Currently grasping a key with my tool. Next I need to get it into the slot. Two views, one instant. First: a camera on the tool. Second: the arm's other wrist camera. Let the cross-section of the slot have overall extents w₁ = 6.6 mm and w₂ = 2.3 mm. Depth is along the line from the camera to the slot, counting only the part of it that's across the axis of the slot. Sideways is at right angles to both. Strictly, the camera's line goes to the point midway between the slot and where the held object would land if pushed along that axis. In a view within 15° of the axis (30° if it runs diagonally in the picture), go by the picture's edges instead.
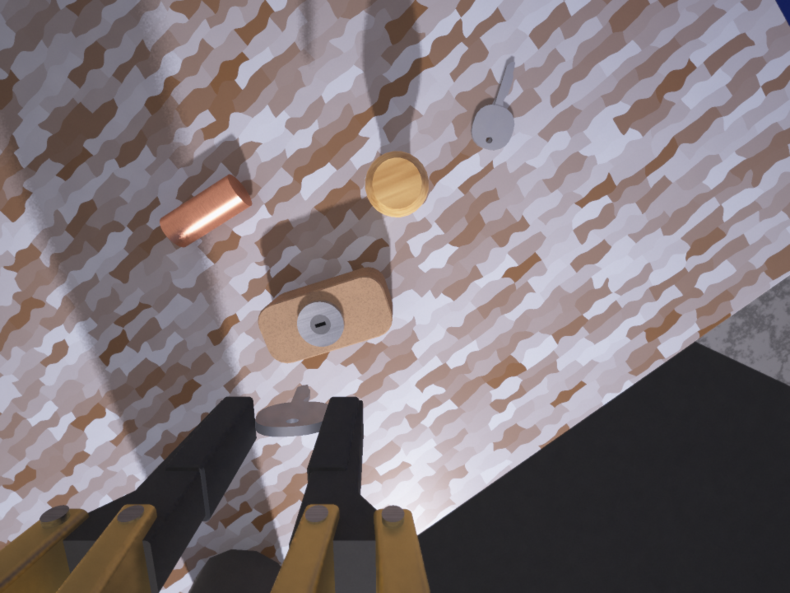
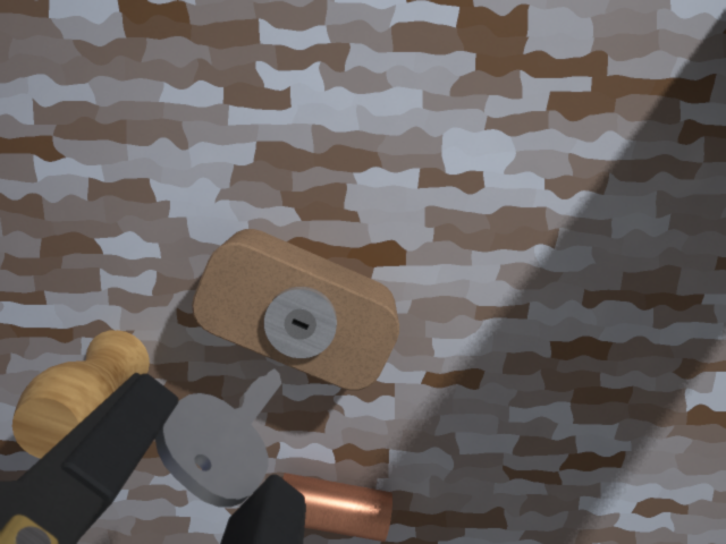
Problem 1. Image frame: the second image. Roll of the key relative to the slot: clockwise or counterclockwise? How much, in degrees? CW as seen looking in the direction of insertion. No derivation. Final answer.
clockwise, 17.6°
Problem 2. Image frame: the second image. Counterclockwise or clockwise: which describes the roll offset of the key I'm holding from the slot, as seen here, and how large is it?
Clockwise, 17.6°.
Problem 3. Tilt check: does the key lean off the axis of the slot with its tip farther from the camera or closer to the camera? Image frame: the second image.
closer
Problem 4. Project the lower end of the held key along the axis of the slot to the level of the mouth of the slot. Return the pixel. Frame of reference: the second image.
(299, 302)
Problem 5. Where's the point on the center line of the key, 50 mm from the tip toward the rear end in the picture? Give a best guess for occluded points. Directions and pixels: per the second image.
(188, 479)
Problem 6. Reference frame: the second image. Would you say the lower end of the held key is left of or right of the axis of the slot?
left
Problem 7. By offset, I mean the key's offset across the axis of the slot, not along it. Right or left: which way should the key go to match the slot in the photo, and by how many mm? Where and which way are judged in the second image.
Right, 2.9 mm
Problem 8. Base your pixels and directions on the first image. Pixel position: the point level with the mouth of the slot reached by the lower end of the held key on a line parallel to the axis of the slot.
(330, 334)
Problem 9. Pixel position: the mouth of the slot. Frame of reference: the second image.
(300, 324)
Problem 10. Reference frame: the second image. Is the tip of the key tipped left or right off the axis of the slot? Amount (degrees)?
right, 10.6°
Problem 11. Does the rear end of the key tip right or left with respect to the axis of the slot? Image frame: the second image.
left
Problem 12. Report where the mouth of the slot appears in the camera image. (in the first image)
(320, 324)
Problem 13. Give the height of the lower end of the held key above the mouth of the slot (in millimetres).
69.9 mm
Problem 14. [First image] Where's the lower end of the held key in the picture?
(305, 387)
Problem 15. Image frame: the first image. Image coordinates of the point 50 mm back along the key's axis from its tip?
(290, 431)
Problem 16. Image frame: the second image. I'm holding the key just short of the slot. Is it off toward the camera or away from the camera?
It's off toward the camera.
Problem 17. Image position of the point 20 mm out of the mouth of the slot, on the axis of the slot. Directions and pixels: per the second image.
(294, 341)
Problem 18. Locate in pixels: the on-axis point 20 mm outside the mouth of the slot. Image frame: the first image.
(313, 335)
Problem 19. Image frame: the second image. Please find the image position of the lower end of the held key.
(274, 373)
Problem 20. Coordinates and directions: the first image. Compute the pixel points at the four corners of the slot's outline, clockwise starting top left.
(314, 324), (324, 321), (326, 324), (315, 328)
